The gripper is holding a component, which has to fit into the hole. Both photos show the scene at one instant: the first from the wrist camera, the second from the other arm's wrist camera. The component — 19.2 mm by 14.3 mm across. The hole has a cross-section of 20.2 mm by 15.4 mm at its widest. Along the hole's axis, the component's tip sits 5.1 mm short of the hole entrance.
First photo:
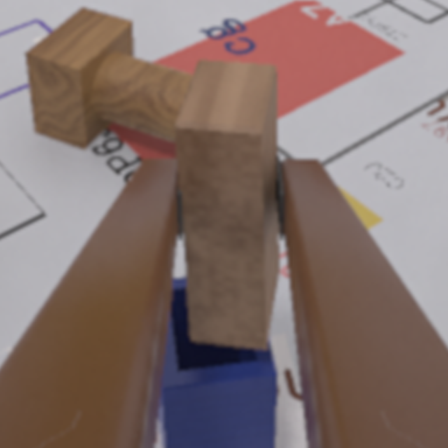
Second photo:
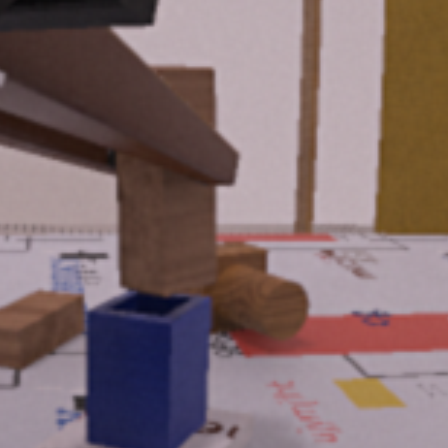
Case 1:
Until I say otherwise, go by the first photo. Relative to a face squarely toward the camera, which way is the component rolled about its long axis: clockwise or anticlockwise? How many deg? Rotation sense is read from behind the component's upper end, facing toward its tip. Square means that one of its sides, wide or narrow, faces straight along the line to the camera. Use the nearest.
clockwise, 11.6°
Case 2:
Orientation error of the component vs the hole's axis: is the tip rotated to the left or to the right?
right
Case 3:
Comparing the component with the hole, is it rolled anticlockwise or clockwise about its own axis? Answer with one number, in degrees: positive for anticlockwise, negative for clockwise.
-18.8
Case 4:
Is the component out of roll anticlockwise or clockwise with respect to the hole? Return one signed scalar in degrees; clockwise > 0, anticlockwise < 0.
18.8
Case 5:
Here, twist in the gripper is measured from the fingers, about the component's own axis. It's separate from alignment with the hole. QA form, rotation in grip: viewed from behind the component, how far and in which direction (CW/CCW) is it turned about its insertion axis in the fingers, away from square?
9.9° CW
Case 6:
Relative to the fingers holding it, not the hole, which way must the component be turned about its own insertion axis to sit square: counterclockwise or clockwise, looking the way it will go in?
Counterclockwise
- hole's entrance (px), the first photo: (210, 323)
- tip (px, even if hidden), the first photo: (237, 307)
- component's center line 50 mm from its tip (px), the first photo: (228, 102)
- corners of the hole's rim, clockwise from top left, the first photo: (167, 289), (240, 280), (257, 361), (177, 371)
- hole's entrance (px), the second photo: (150, 303)
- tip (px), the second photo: (168, 286)
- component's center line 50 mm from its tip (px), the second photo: (166, 76)
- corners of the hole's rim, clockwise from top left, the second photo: (104, 309), (138, 291), (194, 298), (163, 317)
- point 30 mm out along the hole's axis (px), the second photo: (152, 181)
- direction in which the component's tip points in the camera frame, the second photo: [0.01, 0.98, 0.21]
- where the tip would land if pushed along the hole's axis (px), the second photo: (167, 307)
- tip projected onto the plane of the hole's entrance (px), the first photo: (237, 325)
